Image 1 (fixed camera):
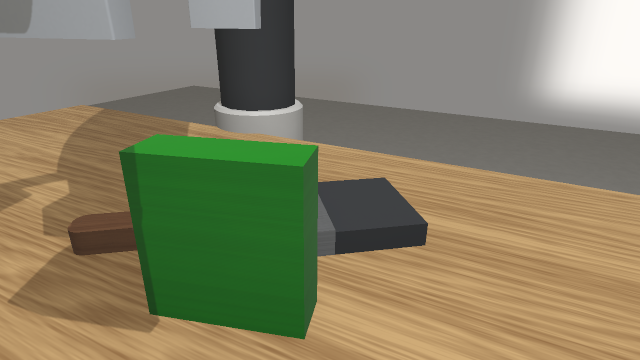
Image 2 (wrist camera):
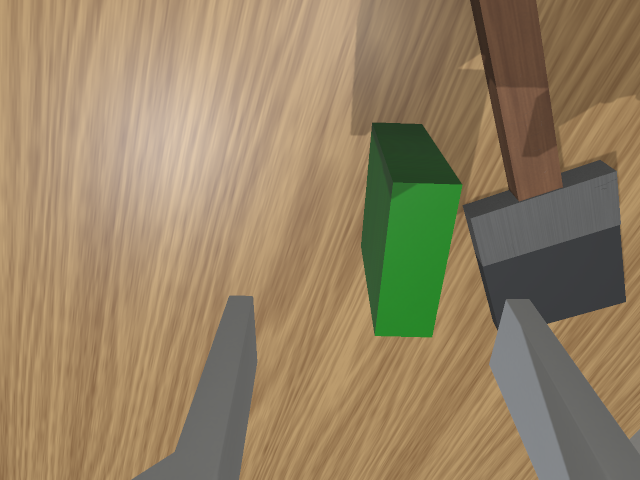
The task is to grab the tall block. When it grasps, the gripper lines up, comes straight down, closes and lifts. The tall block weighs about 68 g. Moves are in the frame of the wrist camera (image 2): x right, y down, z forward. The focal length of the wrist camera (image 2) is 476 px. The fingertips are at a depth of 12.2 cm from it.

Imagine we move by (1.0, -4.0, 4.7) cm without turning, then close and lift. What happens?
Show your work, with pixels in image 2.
Open fingertips: (302, 191) and (476, 194)
Their height above the table: 3.7 cm
Way in: clear.
The fingers overlap it by 2.6 cm from their tips.
Width at the pads: 2.2 cm
Once gripped, the pads press on it head-on.
Weight: about 68 g
Center of mass: (400, 222), 1.4 cm horizontally from the middle of where it's gripped
The pads can hold that.
Answer: It's held firmly, and lifts cleanly.

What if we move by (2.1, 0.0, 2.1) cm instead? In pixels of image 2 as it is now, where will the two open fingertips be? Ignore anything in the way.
(336, 317) and (542, 320)

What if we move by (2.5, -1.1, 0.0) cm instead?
(352, 285) and (592, 288)

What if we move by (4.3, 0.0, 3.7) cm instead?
(399, 309) and (584, 311)
